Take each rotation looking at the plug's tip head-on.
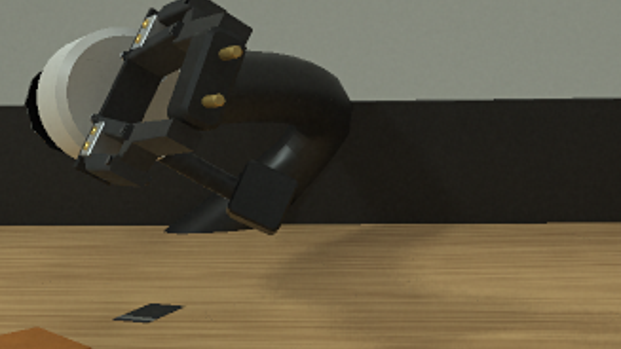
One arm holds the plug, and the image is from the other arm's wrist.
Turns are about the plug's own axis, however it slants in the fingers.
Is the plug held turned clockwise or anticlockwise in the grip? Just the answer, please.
Anticlockwise

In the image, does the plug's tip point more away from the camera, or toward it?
Toward
